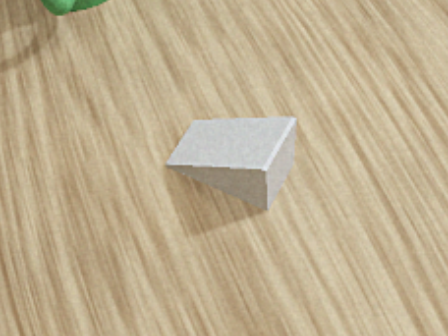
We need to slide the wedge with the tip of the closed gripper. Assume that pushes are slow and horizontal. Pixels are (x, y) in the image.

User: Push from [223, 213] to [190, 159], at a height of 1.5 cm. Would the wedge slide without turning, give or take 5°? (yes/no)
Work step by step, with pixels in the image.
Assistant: In the image, it goes mostly up.
The center of mass is at [242, 157].
The push's line passes left of the center of mass.
Pushing up, left of the center of mass, turns it clockwise.
Answer: no
